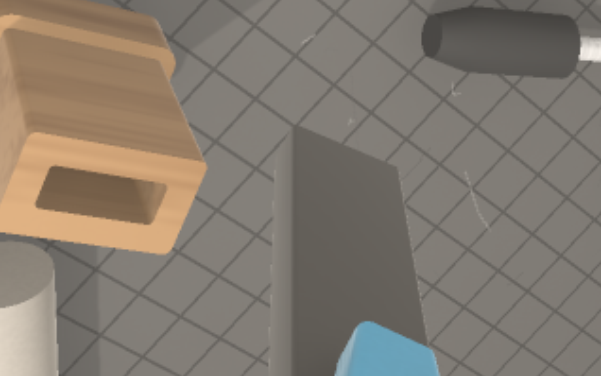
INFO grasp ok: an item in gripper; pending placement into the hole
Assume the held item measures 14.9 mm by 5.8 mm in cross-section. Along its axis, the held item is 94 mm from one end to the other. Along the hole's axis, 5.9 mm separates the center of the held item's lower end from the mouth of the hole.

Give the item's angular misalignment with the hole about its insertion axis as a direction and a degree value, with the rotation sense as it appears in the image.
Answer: clockwise 3 deg
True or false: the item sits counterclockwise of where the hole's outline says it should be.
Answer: False.
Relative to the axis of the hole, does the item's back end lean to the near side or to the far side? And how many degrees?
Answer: 13 deg to the near side
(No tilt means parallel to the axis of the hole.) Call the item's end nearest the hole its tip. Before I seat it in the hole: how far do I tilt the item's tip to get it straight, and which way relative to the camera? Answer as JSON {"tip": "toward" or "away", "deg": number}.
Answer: {"tip": "toward", "deg": 13}
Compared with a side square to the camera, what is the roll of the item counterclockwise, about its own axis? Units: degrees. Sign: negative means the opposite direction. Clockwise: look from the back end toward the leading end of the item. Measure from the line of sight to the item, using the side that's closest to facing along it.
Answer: -30
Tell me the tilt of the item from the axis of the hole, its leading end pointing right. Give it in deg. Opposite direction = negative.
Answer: 14
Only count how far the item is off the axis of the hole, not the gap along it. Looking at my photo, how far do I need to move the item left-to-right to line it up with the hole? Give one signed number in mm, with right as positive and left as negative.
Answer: -27.5 mm
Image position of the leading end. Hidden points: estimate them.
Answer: (337, 163)
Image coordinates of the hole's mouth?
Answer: (102, 195)
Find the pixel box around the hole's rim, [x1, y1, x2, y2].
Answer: [33, 164, 169, 225]
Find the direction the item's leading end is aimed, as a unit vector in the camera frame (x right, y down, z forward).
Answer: [-0.09, -0.26, 0.96]
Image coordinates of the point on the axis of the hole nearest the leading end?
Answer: (111, 223)
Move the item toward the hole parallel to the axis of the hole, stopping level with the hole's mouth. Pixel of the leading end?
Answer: (322, 139)
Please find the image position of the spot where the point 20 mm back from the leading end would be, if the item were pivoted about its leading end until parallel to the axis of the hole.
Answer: (395, 260)
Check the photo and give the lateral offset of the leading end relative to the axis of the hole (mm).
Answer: 28.4
